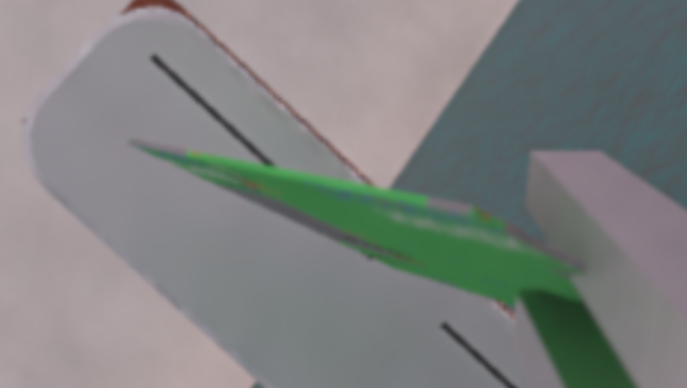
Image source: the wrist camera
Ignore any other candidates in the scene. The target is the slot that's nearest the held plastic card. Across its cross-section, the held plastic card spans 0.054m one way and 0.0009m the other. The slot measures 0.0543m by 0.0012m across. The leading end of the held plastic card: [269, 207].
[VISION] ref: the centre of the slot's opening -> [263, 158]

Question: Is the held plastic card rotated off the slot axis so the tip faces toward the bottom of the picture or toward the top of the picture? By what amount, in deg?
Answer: down, 3°
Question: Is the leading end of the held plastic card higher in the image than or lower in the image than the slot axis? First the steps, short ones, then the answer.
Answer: Tip at [269, 207], slot at [263, 158]
Gap along the axis ≈ 18.7 mm
Pushed straight in, it lands at [262, 188]
Its miss has a component of 29.6 px toward the bottom of the picture
Scale that way ≈ 5.5 px/mm
Offset = 29.6 / 5.5 = 5.4 mm
So: lower
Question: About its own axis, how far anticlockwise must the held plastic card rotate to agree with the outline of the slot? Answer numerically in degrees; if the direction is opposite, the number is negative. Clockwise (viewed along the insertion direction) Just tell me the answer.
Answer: -17
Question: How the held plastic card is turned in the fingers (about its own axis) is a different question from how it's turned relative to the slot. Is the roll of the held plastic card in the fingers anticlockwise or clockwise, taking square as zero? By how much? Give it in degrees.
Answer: clockwise, 31°
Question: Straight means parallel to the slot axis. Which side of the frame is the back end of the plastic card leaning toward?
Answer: Right
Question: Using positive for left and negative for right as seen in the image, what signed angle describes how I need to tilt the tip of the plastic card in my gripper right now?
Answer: -23°
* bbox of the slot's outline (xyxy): [153, 57, 370, 258]
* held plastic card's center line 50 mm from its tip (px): [453, 257]
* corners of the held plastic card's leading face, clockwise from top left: [137, 142], [390, 261], [388, 266], [135, 147]
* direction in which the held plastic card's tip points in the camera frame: [-0.39, -0.05, 0.92]
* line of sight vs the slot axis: 9°
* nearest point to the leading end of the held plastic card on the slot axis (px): [269, 174]
